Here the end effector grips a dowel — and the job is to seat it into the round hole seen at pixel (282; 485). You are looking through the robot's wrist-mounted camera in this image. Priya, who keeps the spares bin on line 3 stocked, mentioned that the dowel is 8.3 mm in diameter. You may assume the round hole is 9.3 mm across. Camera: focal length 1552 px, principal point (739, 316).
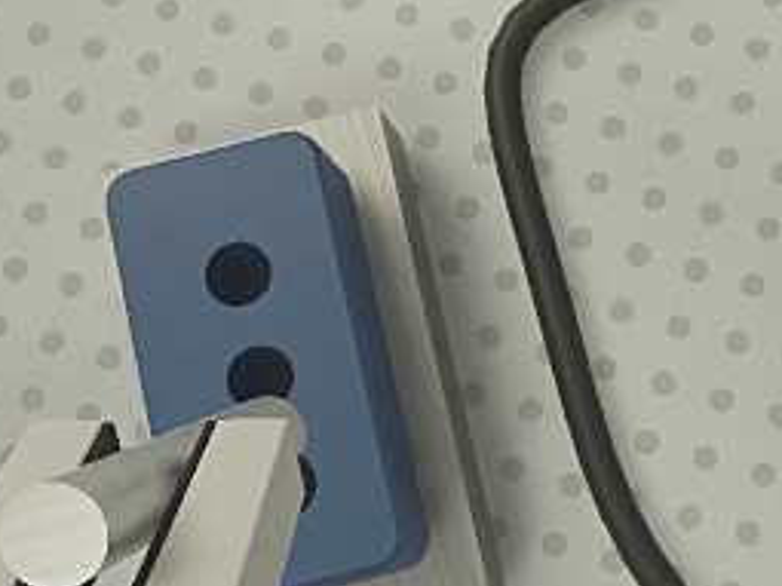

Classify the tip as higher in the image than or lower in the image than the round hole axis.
Higher
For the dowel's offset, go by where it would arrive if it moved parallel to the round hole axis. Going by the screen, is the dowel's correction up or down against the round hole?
The correction is down on the screen.
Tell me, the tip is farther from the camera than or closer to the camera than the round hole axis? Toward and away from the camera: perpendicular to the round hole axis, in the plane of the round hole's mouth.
Closer
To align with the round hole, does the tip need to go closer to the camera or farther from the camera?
Farther
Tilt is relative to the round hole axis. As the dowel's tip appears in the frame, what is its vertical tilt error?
Tip tilted up
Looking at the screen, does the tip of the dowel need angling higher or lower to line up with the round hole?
Lower
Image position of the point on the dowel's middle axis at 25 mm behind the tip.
(188, 471)
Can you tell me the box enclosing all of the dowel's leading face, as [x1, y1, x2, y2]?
[231, 396, 306, 470]
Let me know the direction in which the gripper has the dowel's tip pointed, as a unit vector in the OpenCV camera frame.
[0.00, -0.07, 1.00]
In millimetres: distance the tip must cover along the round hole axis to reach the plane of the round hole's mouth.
42 mm
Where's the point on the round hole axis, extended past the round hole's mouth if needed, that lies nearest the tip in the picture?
(171, 464)
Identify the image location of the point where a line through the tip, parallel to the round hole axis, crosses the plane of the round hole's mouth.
(360, 460)
